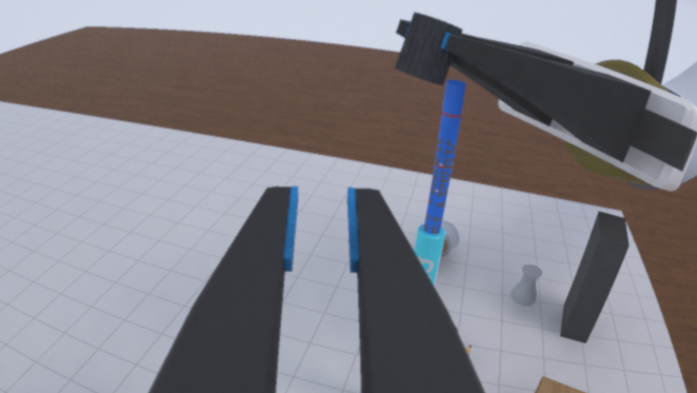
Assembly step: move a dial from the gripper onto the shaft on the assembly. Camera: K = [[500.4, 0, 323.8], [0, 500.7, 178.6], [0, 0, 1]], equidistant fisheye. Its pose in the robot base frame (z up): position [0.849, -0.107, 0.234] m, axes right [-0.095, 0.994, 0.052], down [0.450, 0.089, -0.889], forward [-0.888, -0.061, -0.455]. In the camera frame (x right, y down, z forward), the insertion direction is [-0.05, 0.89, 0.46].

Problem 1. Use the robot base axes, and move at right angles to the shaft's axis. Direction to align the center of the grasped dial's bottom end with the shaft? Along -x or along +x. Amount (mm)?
8 mm -x
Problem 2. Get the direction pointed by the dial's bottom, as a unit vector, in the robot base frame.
[0.17, -0.24, -0.96]
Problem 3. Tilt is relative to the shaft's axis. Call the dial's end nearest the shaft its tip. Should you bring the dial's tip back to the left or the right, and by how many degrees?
The right, 12.3°
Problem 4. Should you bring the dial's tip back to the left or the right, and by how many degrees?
The right, 12.3°
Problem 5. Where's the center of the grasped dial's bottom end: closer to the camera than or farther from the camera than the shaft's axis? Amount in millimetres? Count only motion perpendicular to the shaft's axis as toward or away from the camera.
10 mm closer
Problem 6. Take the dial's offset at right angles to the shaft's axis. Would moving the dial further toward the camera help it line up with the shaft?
No
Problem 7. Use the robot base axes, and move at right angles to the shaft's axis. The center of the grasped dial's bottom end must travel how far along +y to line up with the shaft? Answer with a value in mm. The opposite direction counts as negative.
15
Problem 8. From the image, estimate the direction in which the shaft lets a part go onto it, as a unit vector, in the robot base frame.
[0.00, 0.00, -1.00]
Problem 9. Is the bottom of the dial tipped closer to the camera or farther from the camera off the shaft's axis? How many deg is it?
12.0° closer
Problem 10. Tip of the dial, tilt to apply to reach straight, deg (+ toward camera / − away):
-12.0°
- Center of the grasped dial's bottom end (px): (418, 76)
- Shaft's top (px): (456, 82)
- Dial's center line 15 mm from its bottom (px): (433, 36)
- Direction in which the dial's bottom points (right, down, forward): [-0.31, 0.90, 0.30]
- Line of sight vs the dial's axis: 87.1°
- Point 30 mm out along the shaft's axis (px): (466, 1)
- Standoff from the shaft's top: 3 mm
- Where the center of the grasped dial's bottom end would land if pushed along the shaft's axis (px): (417, 84)
